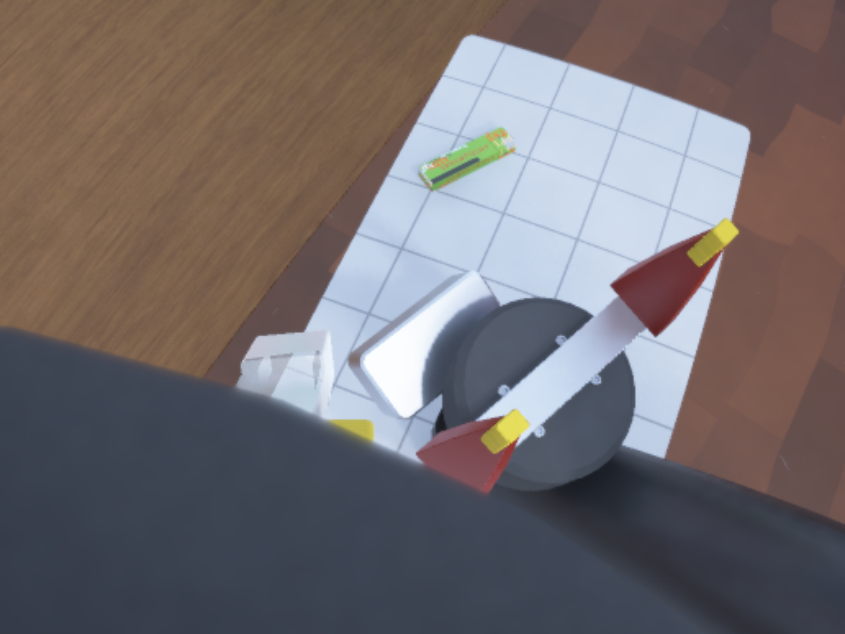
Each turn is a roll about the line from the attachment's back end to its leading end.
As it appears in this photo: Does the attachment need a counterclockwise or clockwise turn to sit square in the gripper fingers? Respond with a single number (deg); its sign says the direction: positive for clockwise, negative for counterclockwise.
5.9
